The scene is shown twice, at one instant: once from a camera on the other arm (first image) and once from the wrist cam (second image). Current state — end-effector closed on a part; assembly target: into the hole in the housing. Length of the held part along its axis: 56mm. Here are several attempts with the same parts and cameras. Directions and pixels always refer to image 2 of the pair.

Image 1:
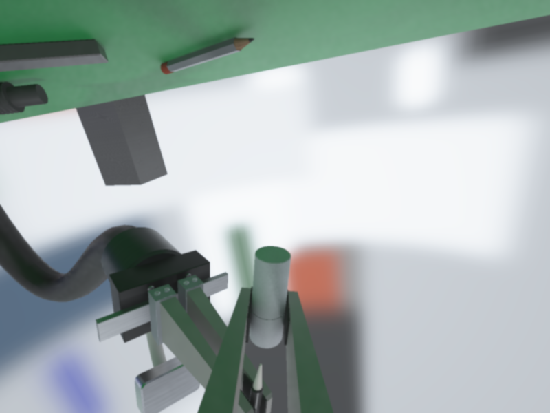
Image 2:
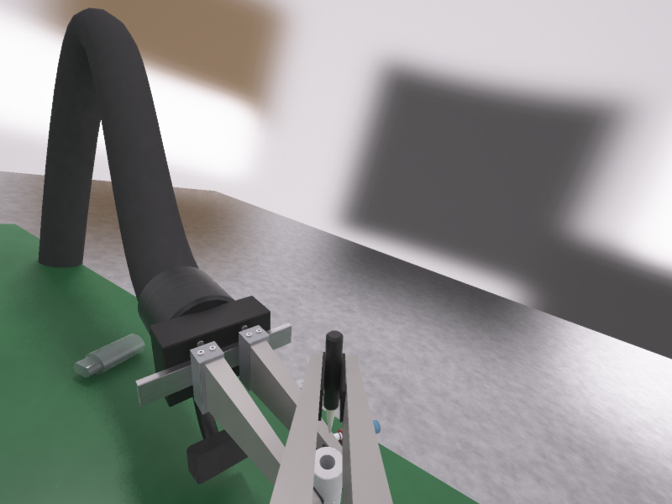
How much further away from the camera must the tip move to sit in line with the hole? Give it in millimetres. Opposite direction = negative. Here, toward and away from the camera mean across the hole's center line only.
+1.6
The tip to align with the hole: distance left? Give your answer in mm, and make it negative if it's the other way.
-0.2
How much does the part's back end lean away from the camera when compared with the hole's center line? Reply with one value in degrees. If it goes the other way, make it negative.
-2.6
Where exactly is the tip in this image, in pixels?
(329, 432)
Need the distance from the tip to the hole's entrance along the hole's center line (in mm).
21.8

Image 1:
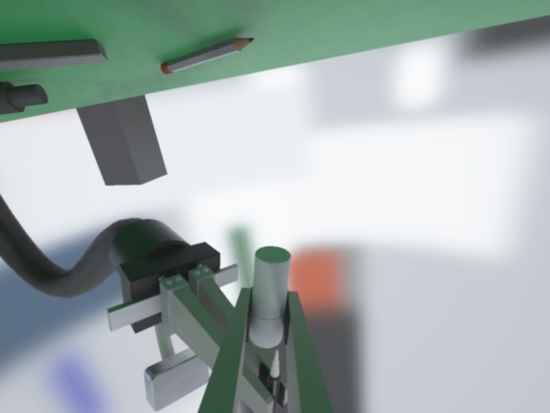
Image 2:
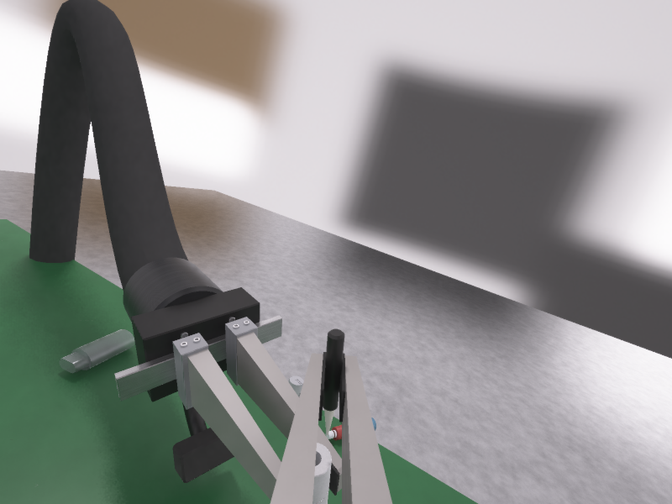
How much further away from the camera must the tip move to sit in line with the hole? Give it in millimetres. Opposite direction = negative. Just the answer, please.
-4.2
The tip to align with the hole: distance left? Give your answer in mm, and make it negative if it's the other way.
+5.8
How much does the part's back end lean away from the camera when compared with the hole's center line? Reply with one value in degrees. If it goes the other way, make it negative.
0.0
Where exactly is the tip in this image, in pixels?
(327, 434)
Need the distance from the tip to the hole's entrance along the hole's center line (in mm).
10.8

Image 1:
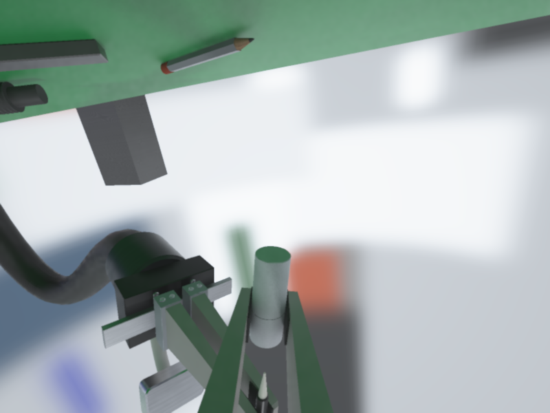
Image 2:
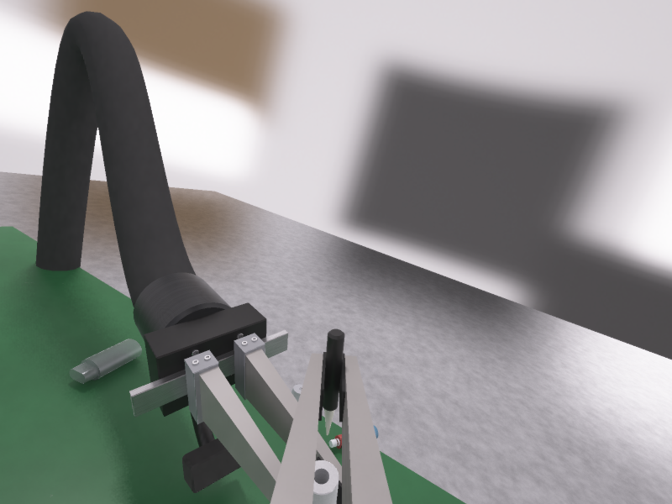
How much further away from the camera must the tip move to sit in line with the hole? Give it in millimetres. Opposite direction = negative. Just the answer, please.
-0.7
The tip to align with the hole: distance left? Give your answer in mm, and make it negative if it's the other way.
+1.1
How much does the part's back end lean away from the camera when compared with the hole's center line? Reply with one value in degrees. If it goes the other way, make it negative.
0.0
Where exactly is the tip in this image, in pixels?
(327, 434)
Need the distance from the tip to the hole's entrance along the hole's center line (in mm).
27.1

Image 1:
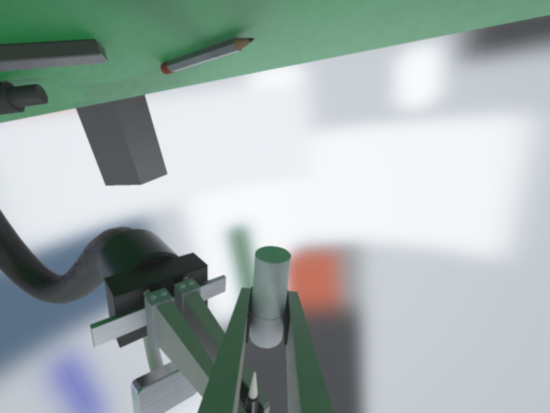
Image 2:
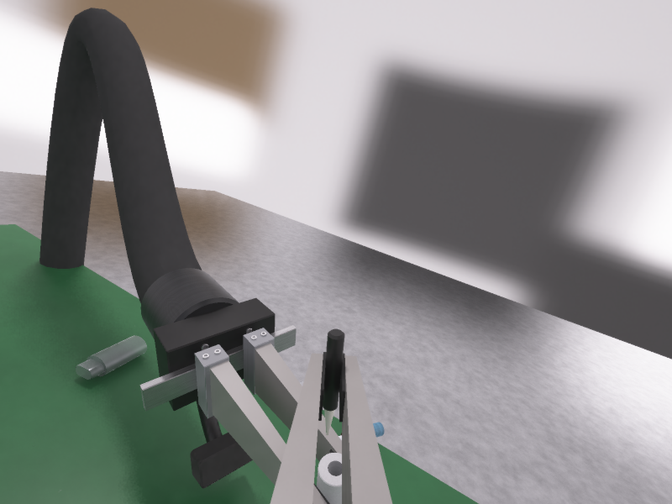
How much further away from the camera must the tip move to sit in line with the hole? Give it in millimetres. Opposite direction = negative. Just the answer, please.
+0.8
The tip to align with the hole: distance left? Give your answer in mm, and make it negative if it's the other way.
-5.6
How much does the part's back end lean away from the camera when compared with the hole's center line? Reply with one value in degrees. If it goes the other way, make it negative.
0.0
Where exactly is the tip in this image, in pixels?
(327, 434)
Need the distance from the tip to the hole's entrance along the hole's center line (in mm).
22.4

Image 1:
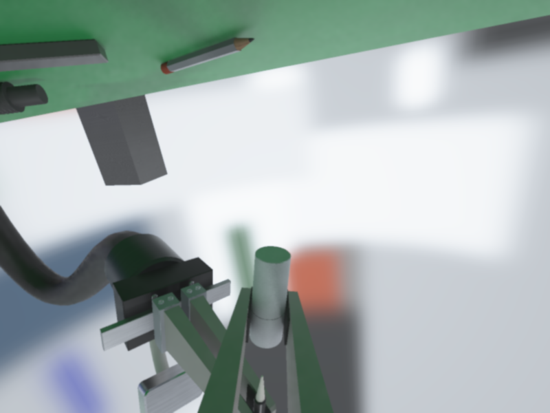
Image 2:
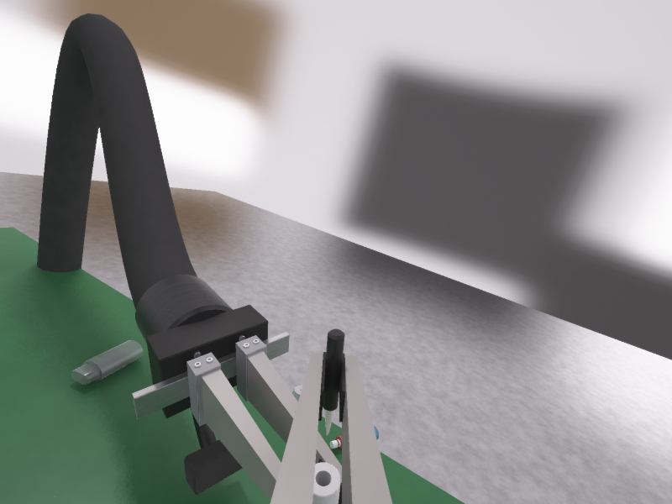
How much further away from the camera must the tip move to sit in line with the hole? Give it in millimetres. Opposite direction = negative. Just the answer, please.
0.0
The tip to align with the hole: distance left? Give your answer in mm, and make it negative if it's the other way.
0.0
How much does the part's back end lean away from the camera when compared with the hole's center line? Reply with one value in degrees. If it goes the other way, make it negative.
0.0
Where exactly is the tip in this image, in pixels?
(327, 434)
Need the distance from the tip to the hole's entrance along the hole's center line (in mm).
29.4
